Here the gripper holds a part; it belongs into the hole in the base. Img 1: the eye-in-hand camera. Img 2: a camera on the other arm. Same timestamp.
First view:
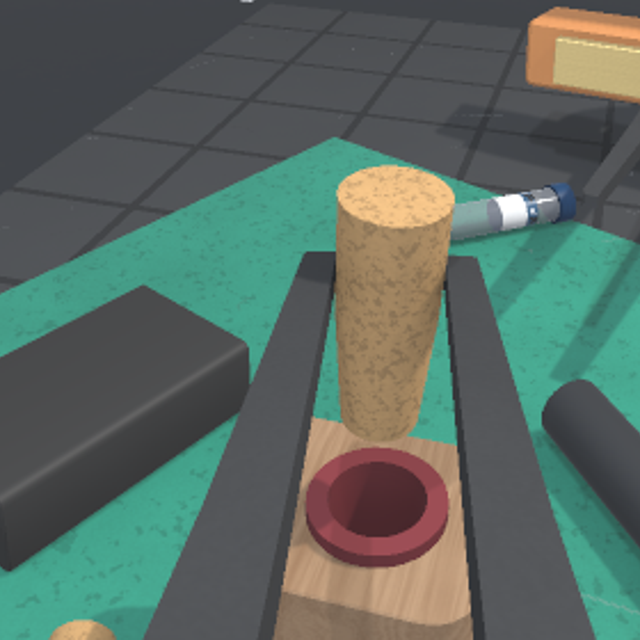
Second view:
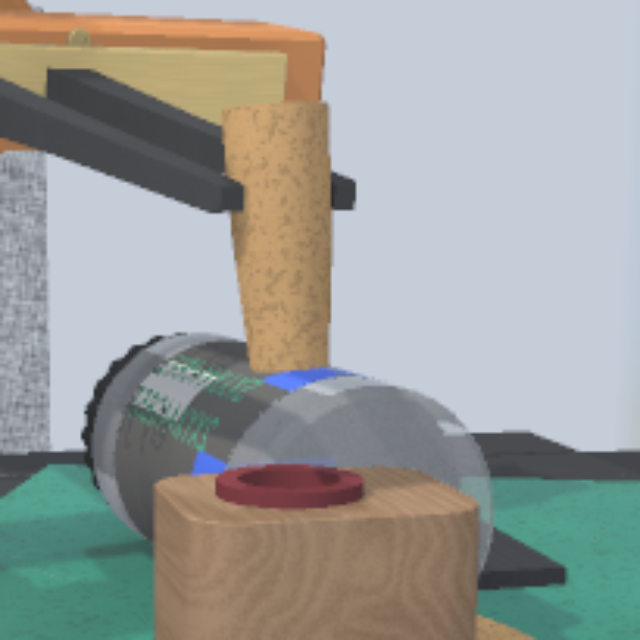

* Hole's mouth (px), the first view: (377, 497)
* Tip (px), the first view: (379, 413)
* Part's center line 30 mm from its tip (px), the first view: (391, 249)
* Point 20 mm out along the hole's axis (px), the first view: (380, 395)
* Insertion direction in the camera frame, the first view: [-0.03, 0.93, 0.36]
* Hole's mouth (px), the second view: (289, 478)
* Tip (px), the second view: (289, 367)
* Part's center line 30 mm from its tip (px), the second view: (278, 166)
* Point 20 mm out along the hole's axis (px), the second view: (290, 347)
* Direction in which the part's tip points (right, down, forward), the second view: [0.06, 0.99, 0.13]
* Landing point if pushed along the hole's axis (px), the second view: (288, 477)
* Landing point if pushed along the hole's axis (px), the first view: (377, 499)
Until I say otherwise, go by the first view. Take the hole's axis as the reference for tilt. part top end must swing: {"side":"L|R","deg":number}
{"side":"L","deg":2}
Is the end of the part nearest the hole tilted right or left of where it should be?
left
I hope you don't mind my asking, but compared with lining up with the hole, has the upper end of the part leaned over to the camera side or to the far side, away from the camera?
Camera side
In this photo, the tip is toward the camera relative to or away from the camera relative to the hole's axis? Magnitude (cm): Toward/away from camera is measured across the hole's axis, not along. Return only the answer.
Toward, 0.03 cm
